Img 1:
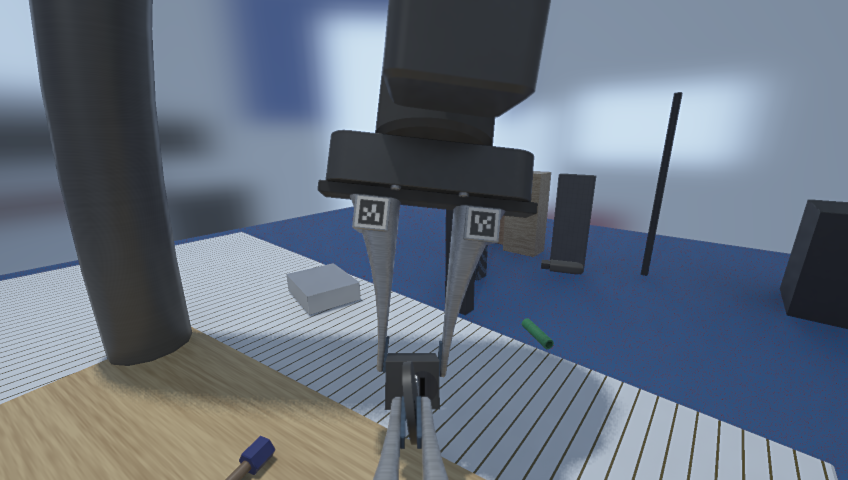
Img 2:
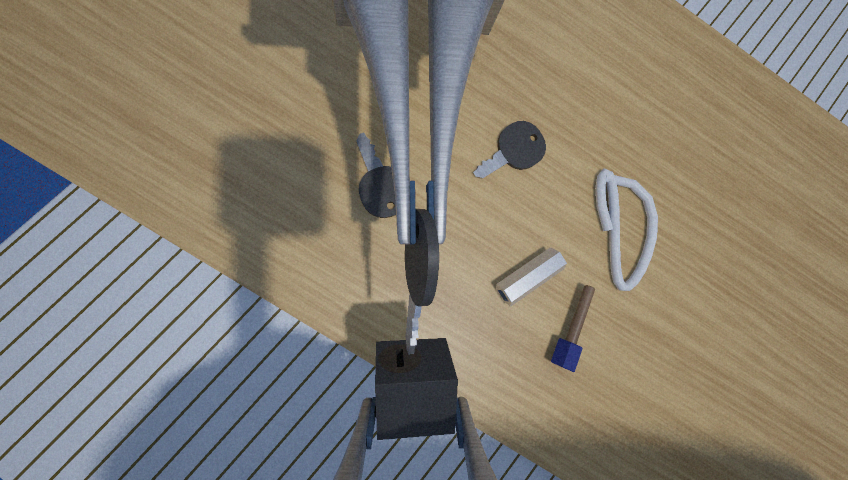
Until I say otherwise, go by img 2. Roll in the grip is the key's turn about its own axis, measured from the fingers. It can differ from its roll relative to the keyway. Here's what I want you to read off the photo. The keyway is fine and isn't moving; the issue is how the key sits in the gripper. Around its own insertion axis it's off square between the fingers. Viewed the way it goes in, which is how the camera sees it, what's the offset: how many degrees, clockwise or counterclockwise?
8 degrees counterclockwise
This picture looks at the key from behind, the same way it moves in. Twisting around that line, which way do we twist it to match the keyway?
Clockwise.
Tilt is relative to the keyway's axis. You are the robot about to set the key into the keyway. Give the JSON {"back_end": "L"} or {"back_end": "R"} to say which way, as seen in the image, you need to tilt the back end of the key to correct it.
{"back_end": "L"}
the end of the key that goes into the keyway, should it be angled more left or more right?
right
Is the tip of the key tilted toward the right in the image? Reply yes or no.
no
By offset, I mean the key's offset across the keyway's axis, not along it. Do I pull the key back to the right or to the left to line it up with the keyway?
left
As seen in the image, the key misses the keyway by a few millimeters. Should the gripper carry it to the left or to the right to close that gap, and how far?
To the left, 3.3 mm
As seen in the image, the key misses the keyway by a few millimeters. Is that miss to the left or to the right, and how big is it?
To the right, 3.3 mm
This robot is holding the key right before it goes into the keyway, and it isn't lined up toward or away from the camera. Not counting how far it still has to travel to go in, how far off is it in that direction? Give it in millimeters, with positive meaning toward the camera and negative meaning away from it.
+3.8 mm
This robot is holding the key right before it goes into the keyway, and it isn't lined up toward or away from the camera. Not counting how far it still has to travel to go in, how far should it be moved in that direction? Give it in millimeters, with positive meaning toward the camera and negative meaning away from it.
-3.8 mm
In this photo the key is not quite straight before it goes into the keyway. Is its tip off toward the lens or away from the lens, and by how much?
Away from the lens, 2°
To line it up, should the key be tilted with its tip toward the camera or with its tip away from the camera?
Tilt it 2° with its tip toward the camera.
